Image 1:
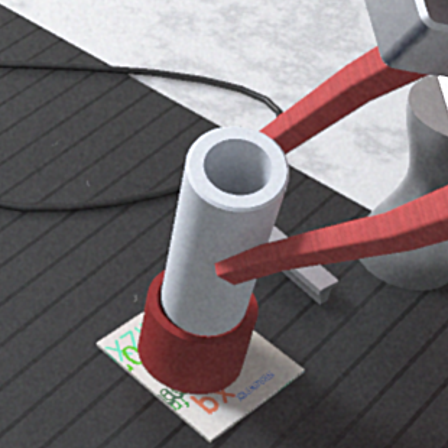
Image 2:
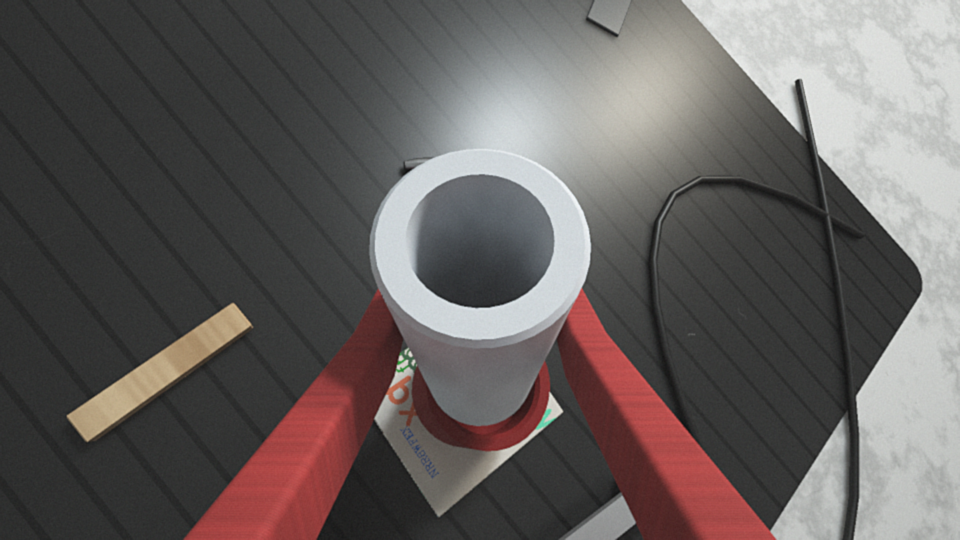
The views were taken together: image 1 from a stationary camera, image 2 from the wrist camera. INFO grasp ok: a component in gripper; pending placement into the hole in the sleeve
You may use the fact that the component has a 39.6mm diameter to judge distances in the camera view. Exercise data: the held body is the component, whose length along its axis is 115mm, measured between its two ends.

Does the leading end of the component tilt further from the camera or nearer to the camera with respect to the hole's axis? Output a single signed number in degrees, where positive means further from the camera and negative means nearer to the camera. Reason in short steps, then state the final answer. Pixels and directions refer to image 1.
Leading end at (204, 297)
50 mm back along its center line: (217, 246)
If it were straight, that would be at (223, 220)
The difference has a component of 22.6 px nearer to the camera
At about 1.55 px/mm, that's 22.6 / 1.55 = 14.6 mm
Its back end leans asin(14.6 / 50) = 17° that way, so its leading end points further from the camera
Answer: 17
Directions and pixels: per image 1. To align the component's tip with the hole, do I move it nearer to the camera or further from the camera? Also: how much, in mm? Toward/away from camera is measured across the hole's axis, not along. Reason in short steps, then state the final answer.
Image 1: leading end at (204, 297), hole at (202, 302)
Image 2: leading end at (479, 372), hole at (490, 382)
Let g be the gap along the axis, d the offset away from image 1's camera, and s the offset to the right in image 1
s ≈ 0.2 mm
In image 1 it looks 2.8 mm out along the axis: 0.69 g + 0.72 d = 2.8
In image 2 it looks -4.9 mm across the axis (down is positive): 0.6 d + 0.8 s = -4.9
Solving: g = 12.9 mm, d = -8.4 mm
Answer: Further, 8.4 mm
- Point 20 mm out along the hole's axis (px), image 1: (209, 274)
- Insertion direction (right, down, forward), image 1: [-0.01, 0.73, 0.69]
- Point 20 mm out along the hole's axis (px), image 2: (505, 378)
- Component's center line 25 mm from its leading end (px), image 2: (479, 356)
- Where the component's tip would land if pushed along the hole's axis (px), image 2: (471, 375)
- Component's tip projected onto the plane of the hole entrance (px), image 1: (199, 315)
